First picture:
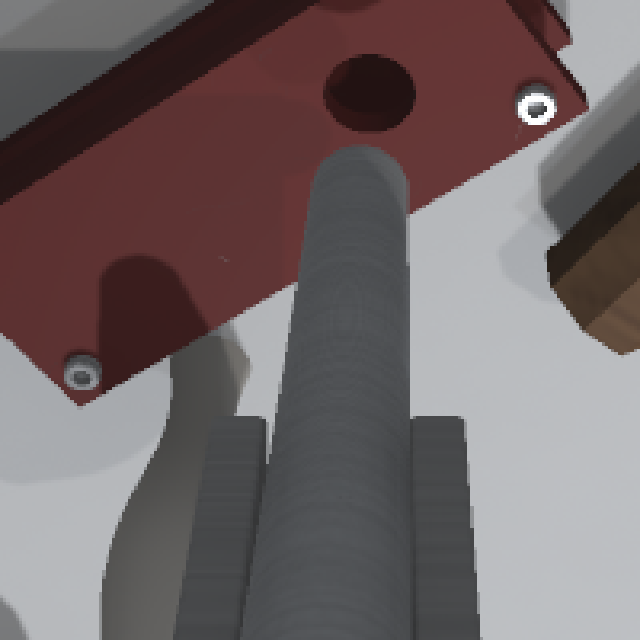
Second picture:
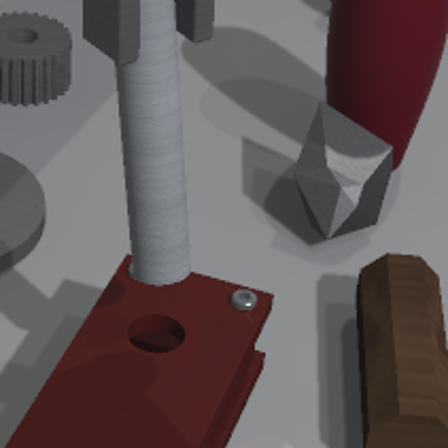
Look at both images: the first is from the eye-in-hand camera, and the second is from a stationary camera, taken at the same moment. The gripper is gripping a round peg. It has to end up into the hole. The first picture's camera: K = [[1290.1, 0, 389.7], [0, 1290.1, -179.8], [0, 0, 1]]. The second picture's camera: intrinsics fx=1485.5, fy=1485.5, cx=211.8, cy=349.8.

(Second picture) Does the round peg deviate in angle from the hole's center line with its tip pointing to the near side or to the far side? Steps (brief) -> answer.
If it were straight, the round peg would be seen about 51° from end-on
It's seen about 60° from end-on
Its rear end leans 60 - 51 = 9° to the far side, so its tip points to the near side
Final answer: near side
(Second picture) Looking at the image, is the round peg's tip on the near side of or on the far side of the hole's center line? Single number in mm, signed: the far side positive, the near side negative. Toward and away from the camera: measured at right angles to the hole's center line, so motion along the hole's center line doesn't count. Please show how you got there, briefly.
The second picture: tip at x=161, y=270, hole at x=156, y=333
The first picture: tip at x=360, y=191, hole at x=369, y=94
Let g be the gap along the axis, d the offset away from the second picture's camera, and s the offset to the right in the second picture
s ≈ 0.2 mm
In the second picture it looks 13.3 mm out along the axis: 0.75 g + 0.66 d = 13.3
In the first picture it looks 12.0 mm out along the axis: 0.55 g - 0.68 d + 0.49 s = 12.0
Solving: g = 19.4 mm, d = -1.8 mm
Final answer: -1.8
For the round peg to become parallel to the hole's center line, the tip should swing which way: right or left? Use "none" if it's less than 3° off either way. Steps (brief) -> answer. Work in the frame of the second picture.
Tip at x=161, y=270
50 mm back along its center line: x=145, y=44
If it were straight, that would be at x=177, y=63
The difference has a component of 34.1 px left
At about 5.27 px/mm, that's 34.1 / 5.27 = 6.5 mm
Its rear end leans asin(6.5 / 50) = 7° that way, so its tip points right
Final answer: left
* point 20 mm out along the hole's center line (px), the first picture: x=367, y=183
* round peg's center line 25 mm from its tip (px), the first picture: x=352, y=296
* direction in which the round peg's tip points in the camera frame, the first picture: [0.01, -0.17, 0.99]
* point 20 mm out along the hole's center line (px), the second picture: x=161, y=262
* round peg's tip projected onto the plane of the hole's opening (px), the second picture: x=156, y=339
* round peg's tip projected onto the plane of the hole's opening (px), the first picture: x=363, y=104
